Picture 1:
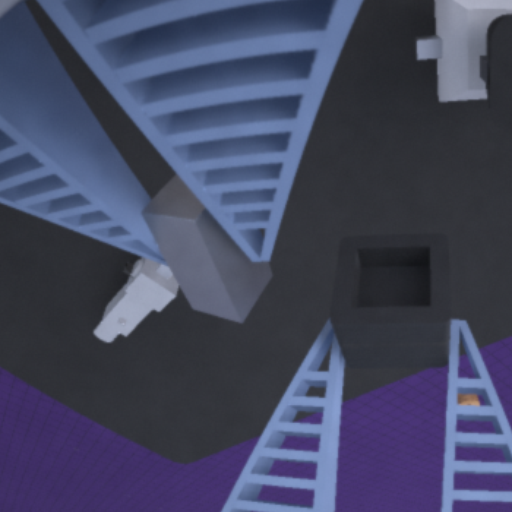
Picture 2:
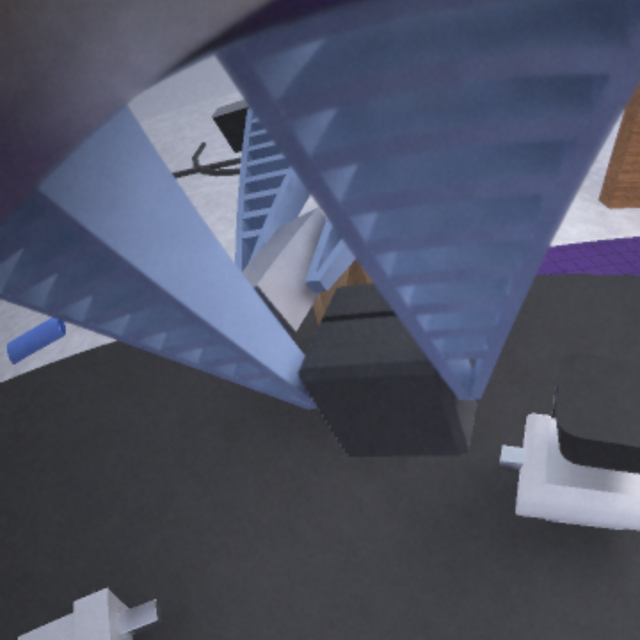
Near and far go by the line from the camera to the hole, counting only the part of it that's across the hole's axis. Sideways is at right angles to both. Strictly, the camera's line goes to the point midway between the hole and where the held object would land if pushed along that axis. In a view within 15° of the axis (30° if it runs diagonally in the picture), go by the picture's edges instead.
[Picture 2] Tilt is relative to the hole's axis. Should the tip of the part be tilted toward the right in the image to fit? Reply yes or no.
yes

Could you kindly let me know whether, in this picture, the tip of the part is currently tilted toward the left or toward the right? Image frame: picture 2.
The tip is tilted toward the left.

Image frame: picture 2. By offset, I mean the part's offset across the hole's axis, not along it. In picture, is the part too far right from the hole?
No

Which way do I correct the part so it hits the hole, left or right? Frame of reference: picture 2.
right

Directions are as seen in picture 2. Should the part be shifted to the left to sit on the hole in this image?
No
